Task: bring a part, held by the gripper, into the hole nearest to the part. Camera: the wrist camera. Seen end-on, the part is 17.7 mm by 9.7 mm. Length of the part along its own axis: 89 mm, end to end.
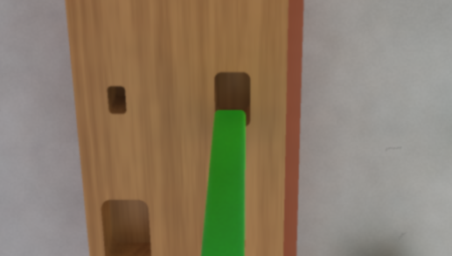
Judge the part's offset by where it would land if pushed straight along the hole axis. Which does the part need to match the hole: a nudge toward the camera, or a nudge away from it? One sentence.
It needs a nudge toward the camera.
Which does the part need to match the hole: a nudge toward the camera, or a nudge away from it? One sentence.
It needs a nudge toward the camera.
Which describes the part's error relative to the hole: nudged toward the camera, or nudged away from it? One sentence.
It's nudged away from the camera.
